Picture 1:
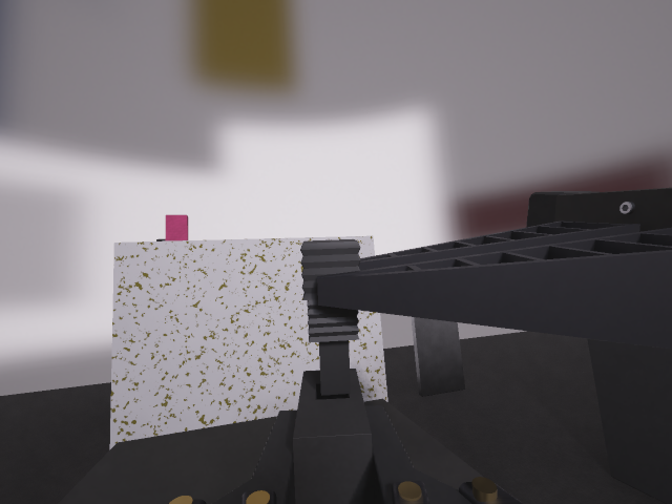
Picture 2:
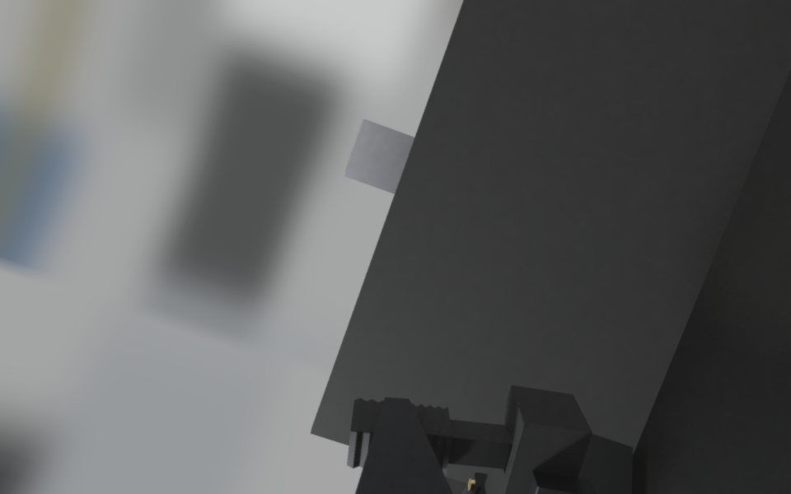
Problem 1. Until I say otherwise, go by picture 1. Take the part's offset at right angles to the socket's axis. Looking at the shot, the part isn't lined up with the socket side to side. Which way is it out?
Right
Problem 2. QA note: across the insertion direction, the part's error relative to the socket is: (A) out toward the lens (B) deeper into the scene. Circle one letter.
B
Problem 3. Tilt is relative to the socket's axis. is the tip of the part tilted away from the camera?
yes
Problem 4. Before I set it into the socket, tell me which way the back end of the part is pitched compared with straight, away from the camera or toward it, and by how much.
Toward the camera by 3°
